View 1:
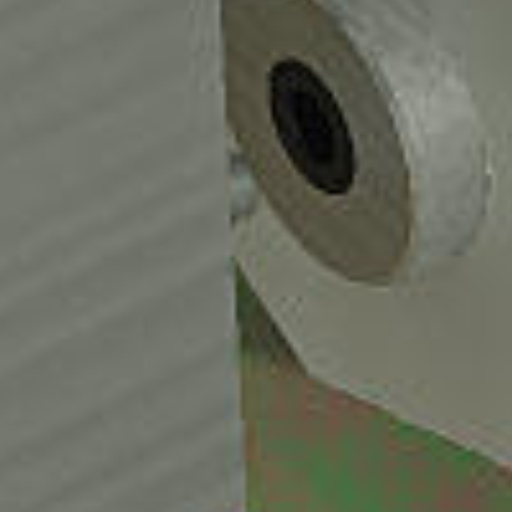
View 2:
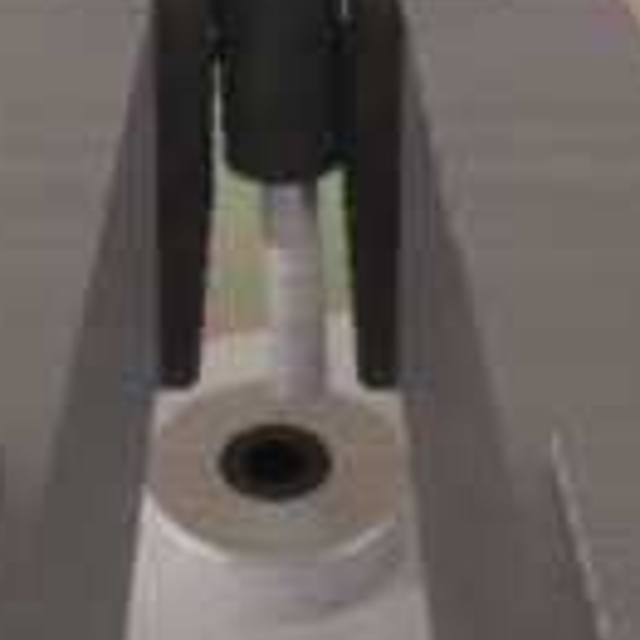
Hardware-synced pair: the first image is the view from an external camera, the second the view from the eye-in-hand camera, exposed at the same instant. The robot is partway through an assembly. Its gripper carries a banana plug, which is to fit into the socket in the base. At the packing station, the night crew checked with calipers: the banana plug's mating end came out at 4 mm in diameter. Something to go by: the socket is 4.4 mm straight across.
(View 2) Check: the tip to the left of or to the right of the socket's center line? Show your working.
Tip at [300, 391], socket at [275, 461]
Gap along the axis ≈ 3.2 mm
Pushed straight in, it lands at [300, 431]
Its miss has a component of 25.6 px right
Scale that way ≈ 14.7 px/mm
Offset = 25.6 / 14.7 = 1.7 mm
Answer: Right

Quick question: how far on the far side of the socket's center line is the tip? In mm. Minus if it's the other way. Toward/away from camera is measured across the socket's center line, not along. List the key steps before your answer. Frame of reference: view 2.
View 2: tip at [300, 391], socket at [275, 461]
View 1: tip at [242, 176], socket at [311, 127]
Let g be the gap along the axis, d the offset away from view 2's camera, and s the offset to the right in view 2
s ≈ 1.7 mm
In view 2 it looks 4.4 mm out along the axis: 0.78 g + 0.62 d - 0.01 s = 4.4
In view 1 it looks 0.8 mm across the axis (down is positive): 0.7 d - 0.72 s = 0.8
Solving: g = 3.4 mm, d = 2.9 mm
Answer: +2.9

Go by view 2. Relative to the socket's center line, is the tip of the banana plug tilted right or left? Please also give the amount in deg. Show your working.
Tip at [300, 391]
20 mm back along its center line: [284, 125]
If it were straight, that would be at [301, 124]
The difference has a component of 16.7 px left
At about 15.29 px/mm, that's 16.7 / 15.29 = 1.1 mm
Its rear end leans asin(1.1 / 20) = 3° that way, so its tip points right
Answer: 3 deg right

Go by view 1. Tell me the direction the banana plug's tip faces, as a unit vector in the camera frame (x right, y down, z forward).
[0.80, -0.35, 0.49]

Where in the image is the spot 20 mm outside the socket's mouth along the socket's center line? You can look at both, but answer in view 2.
[274, 192]

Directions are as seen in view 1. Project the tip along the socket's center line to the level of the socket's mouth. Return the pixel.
[291, 154]
